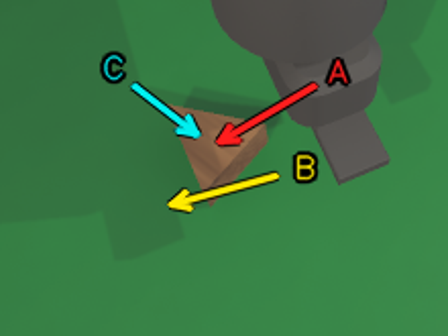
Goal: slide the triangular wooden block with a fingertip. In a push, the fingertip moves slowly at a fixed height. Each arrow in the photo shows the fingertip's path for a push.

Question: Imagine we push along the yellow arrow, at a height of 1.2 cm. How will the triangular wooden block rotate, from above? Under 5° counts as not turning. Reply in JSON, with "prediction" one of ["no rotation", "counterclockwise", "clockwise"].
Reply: {"prediction": "clockwise"}
